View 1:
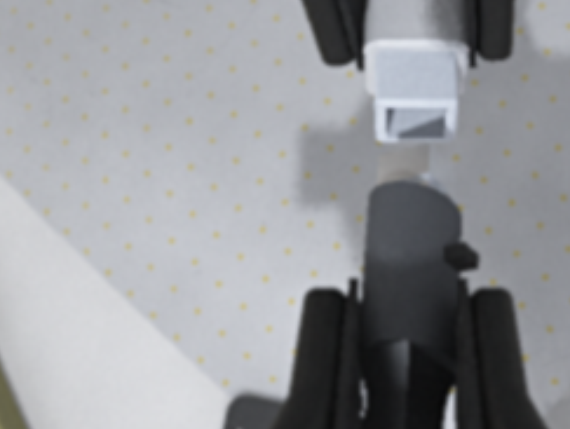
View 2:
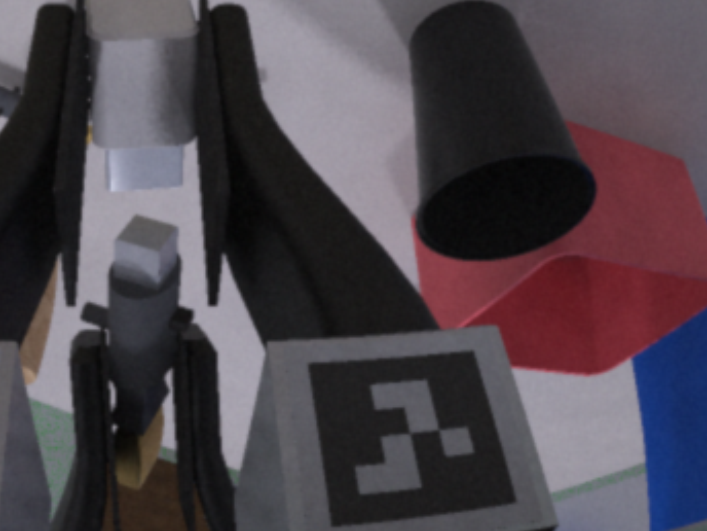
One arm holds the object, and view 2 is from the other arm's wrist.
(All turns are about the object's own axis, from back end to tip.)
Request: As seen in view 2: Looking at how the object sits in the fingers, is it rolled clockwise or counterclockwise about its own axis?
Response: Clockwise
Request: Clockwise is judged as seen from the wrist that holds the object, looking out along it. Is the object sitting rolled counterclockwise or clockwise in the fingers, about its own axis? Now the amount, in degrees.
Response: Counterclockwise, 29°
